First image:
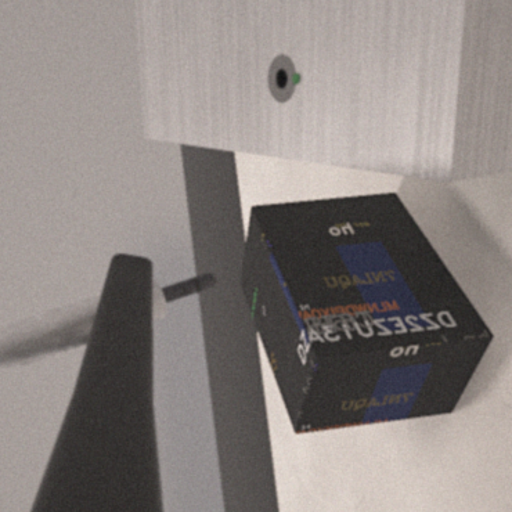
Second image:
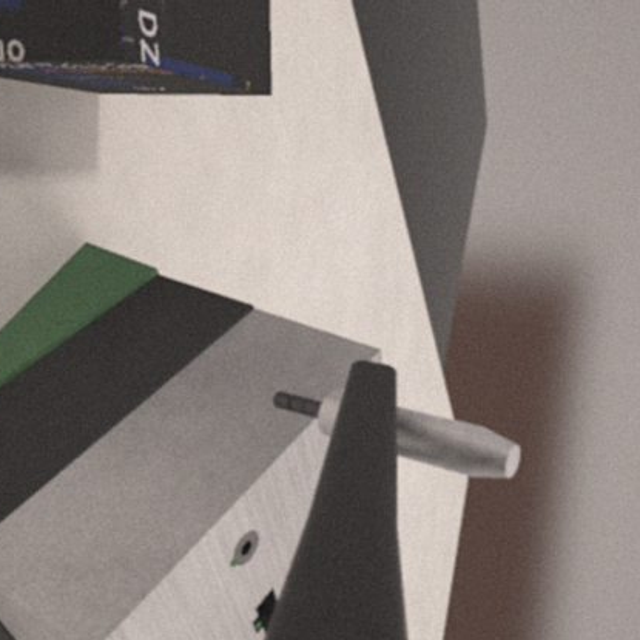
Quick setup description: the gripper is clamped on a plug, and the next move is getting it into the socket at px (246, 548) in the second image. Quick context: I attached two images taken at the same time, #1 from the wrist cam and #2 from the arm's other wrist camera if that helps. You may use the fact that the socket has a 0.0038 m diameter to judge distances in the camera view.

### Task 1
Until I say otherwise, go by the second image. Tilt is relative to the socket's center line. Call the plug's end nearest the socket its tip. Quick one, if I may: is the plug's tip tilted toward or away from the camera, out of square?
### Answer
Away

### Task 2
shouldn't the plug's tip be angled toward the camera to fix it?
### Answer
yes

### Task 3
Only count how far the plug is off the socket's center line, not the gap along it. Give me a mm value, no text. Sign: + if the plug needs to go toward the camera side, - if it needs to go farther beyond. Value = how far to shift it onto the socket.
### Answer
-29.2

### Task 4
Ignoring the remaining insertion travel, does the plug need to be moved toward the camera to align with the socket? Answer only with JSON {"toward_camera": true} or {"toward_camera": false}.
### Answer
{"toward_camera": false}

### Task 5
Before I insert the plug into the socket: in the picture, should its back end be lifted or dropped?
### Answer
Dropped

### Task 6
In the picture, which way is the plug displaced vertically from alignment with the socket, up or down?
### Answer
Up
